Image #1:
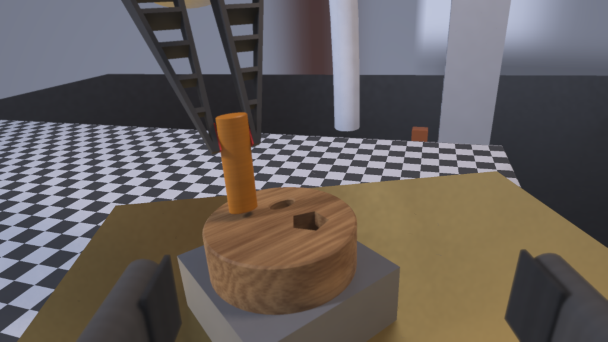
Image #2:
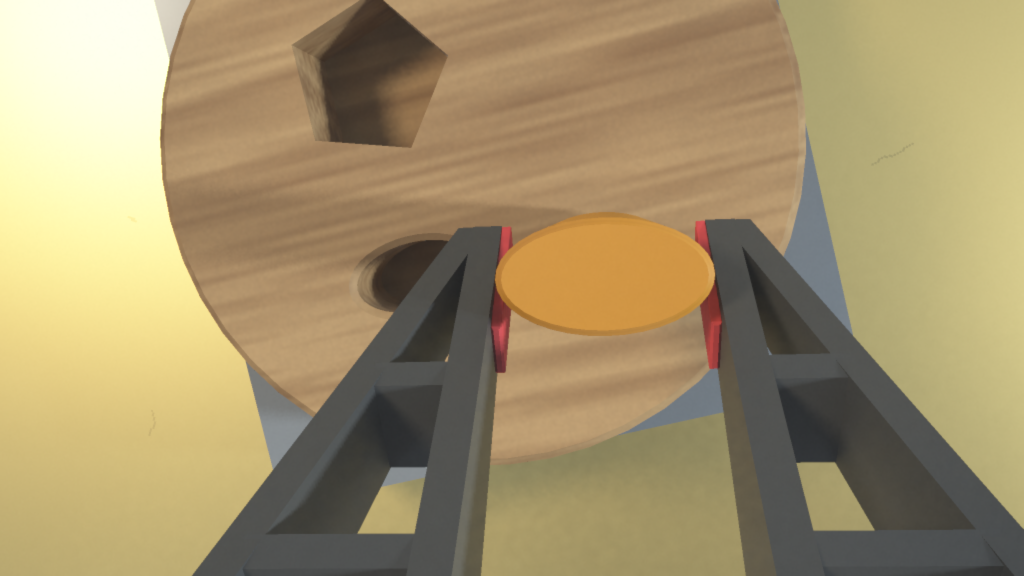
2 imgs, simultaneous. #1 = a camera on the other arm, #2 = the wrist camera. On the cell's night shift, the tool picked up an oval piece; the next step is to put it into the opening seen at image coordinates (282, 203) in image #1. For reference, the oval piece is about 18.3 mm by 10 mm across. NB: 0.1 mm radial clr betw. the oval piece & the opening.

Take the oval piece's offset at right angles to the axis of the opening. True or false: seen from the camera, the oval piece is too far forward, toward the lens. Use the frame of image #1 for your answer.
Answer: True

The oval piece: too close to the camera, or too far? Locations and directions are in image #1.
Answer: Too close

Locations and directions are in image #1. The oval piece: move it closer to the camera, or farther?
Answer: Farther

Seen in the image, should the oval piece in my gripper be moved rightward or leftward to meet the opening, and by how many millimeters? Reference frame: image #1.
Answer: Rightward, 25 mm

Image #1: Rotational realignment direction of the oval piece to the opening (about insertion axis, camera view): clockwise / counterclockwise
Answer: counterclockwise

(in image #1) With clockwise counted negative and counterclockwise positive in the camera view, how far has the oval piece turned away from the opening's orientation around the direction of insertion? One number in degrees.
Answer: -12°
